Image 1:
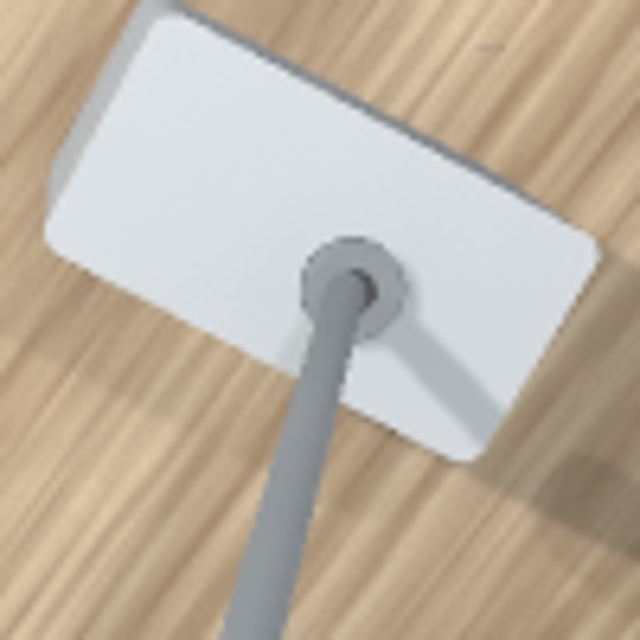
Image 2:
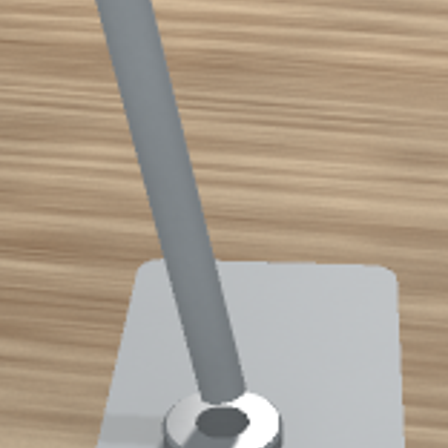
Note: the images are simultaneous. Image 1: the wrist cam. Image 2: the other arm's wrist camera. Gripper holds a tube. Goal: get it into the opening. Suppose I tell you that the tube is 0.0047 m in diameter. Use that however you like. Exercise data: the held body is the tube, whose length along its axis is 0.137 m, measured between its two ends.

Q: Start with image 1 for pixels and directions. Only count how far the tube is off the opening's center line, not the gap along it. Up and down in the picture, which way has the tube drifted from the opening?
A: Up
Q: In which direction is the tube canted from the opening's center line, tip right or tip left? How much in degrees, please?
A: right, 13°
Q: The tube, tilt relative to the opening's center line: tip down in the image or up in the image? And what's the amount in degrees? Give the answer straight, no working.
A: up, 7°
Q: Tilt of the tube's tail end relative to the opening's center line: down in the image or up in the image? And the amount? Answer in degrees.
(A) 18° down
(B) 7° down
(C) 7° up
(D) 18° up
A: B
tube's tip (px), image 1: [345, 290]
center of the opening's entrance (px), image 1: [354, 292]
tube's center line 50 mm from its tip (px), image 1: [296, 470]
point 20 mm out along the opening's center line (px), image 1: [381, 332]
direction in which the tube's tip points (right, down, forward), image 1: [0.21, -0.35, 0.91]
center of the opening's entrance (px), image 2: [222, 422]
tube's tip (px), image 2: [223, 393]
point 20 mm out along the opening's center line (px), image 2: [218, 248]
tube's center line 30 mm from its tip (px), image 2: [149, 101]
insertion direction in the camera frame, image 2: [-0.02, 0.77, 0.64]
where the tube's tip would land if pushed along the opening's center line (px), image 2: [224, 412]
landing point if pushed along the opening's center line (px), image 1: [342, 285]
